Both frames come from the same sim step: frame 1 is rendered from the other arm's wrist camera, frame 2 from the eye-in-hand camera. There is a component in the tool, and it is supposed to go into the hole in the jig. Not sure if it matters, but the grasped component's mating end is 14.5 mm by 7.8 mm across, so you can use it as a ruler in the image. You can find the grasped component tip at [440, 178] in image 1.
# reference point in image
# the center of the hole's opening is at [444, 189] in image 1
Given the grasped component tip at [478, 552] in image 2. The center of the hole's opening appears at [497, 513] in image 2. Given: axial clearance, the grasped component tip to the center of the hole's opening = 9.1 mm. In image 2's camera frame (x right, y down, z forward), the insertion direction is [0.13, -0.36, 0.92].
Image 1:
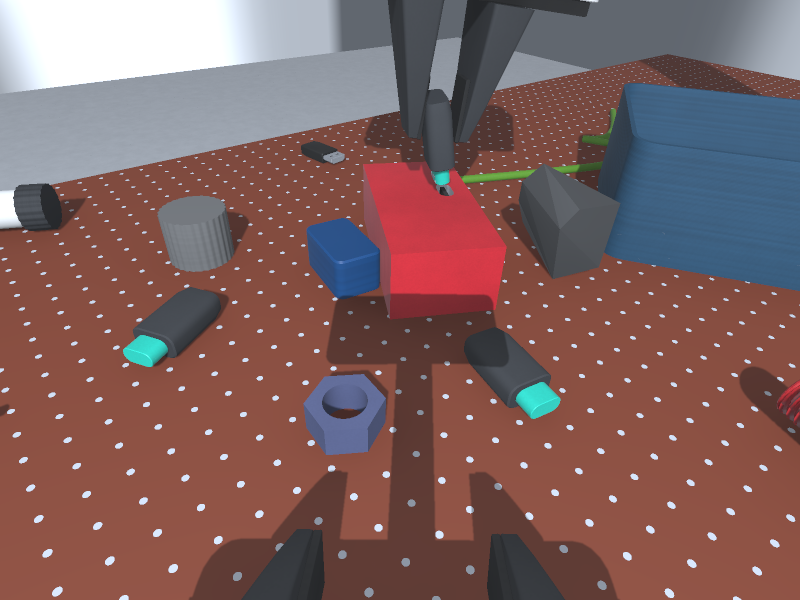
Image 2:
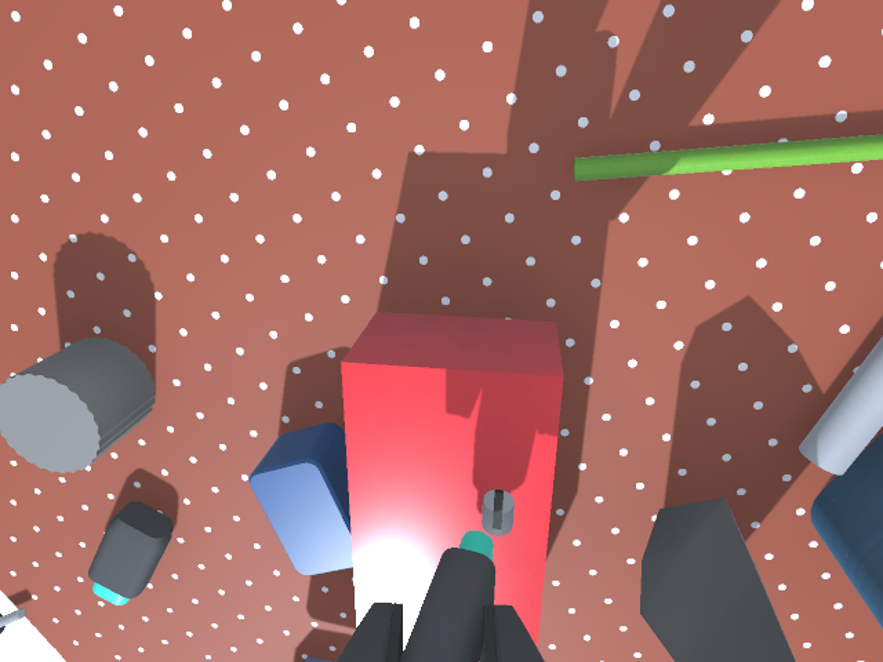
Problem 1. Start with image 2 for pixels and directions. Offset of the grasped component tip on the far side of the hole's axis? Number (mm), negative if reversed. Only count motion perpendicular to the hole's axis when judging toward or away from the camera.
5

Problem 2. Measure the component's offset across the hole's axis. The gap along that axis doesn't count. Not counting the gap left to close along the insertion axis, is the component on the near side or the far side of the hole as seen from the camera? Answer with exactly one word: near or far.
far

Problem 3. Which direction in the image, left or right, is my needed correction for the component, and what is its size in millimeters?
Right, 4 mm

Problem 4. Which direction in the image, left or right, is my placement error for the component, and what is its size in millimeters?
Left, 4 mm

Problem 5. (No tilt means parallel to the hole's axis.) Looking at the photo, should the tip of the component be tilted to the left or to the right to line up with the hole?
To the left.

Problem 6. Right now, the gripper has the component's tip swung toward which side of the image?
Right

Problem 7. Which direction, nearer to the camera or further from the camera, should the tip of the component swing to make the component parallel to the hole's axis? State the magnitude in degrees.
further, 4°
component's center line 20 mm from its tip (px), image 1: [437, 142]
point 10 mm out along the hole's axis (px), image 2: [496, 540]
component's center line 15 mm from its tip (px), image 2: [462, 600]
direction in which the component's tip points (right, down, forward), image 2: [0.30, -0.41, 0.86]
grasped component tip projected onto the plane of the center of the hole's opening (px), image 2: [480, 527]
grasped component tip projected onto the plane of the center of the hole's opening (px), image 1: [439, 194]
